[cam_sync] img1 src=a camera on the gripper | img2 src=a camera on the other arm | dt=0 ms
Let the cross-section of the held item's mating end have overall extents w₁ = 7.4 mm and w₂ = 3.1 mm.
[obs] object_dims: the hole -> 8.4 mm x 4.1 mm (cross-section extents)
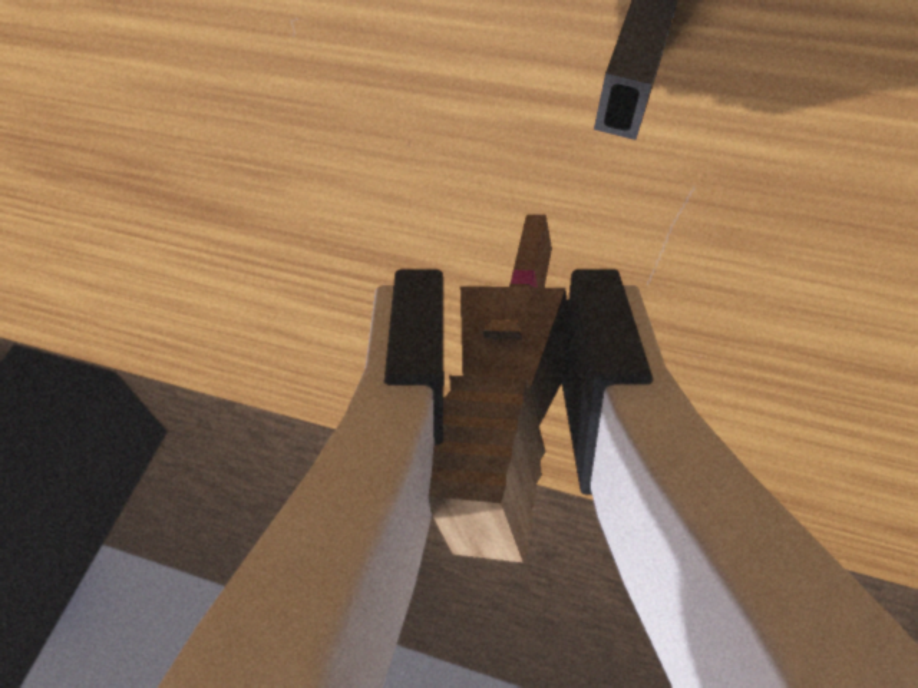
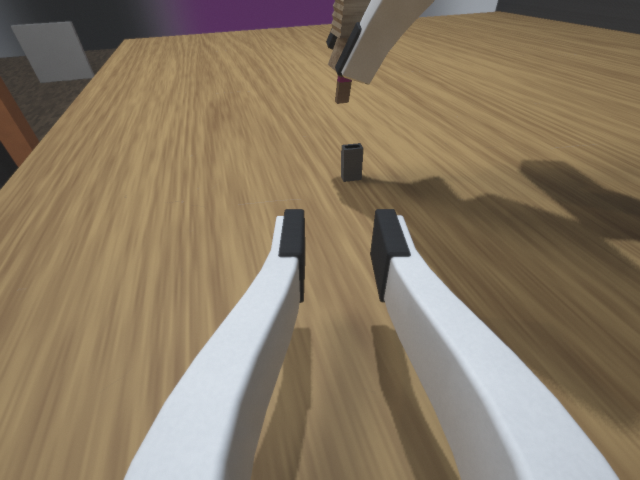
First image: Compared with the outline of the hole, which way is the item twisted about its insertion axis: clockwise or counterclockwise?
It's twisted counterclockwise.
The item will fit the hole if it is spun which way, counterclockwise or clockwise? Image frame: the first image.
clockwise
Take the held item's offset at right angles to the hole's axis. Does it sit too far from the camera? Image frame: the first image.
Yes.
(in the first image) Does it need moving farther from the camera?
No.
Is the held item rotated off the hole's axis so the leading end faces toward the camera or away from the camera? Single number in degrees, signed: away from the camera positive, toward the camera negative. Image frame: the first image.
5.6
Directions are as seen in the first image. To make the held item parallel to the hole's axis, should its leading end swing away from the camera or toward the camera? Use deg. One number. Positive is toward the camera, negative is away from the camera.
5.6
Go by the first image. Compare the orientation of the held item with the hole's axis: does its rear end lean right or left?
right
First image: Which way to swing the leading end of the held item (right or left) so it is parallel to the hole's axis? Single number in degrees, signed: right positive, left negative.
5.9
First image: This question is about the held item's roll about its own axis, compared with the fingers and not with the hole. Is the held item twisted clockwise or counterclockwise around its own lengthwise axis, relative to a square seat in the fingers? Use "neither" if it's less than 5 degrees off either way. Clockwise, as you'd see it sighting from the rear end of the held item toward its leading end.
counterclockwise
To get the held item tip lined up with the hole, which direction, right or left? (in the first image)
right
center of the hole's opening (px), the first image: [621, 108]
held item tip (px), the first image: [539, 231]
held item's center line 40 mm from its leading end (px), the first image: [488, 468]
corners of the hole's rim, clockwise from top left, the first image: [613, 83], [639, 90], [628, 131], [603, 125]
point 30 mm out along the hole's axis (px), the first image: [572, 253]
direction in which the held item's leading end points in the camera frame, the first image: [0.21, -0.79, 0.58]
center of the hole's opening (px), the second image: [352, 146]
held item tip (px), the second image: [341, 102]
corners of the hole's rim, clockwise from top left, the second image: [344, 145], [358, 144], [360, 147], [346, 148]
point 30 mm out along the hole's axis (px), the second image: [354, 91]
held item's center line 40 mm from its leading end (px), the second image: [352, 15]
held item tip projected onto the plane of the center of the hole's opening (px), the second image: [341, 143]
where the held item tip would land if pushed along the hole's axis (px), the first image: [578, 124]
